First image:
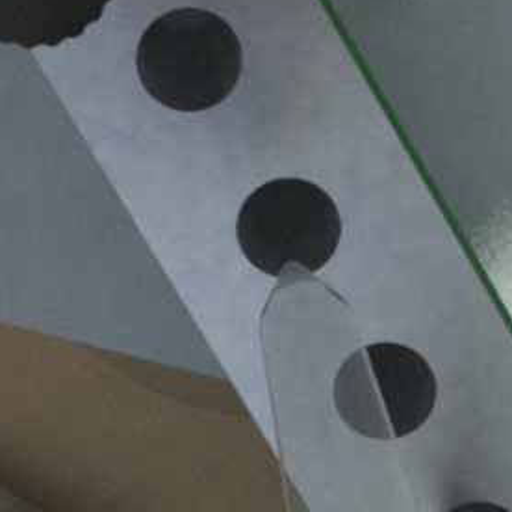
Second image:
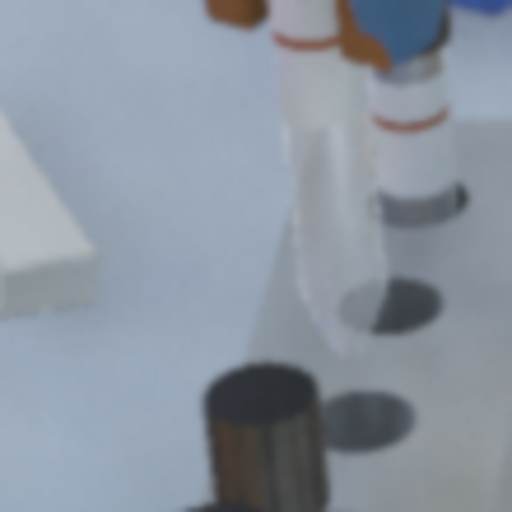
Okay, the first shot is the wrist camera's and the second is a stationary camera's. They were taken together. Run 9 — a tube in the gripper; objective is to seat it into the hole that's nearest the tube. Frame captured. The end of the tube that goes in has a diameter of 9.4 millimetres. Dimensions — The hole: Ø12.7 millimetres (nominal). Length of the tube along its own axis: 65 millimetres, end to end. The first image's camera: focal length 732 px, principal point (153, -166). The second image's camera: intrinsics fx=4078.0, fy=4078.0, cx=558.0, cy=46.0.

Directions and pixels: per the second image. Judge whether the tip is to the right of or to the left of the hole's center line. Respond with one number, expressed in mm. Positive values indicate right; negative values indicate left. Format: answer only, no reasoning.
-0.4
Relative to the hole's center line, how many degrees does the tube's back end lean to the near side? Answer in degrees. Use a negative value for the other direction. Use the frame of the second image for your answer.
-1
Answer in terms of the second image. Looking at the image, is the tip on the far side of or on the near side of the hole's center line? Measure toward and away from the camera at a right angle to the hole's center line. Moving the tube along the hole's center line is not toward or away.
far side
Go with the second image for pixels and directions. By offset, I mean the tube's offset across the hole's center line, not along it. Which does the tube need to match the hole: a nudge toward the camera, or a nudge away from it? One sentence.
It needs a nudge toward the camera.
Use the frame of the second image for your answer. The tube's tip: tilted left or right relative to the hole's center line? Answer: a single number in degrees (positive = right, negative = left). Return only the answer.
0
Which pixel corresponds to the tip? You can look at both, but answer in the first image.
(292, 271)
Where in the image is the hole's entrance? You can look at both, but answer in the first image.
(288, 228)
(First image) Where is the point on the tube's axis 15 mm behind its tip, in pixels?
(320, 382)
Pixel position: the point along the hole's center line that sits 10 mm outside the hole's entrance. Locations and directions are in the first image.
(304, 285)
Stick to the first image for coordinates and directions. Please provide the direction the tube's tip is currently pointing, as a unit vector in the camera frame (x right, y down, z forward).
[0.03, -0.06, 1.00]
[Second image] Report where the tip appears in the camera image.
(350, 354)
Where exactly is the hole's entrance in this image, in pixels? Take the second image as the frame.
(361, 421)
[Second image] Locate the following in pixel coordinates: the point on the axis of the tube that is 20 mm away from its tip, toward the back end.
(334, 201)
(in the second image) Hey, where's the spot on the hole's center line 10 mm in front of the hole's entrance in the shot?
(354, 347)
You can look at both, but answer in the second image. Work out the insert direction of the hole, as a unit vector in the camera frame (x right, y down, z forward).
[0.06, 0.87, 0.48]
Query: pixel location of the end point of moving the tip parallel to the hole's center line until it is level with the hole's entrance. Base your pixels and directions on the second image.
(357, 416)
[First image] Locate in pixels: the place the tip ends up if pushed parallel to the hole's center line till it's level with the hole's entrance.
(280, 224)
